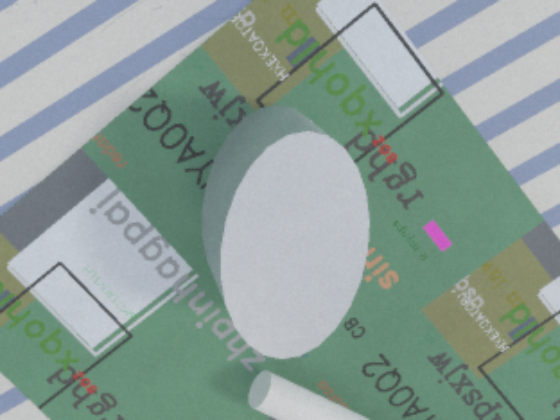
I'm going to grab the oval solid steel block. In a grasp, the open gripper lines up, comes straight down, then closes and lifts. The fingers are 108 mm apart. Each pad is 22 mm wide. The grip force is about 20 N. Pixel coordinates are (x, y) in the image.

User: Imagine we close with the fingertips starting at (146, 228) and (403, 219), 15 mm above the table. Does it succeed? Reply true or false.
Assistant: true
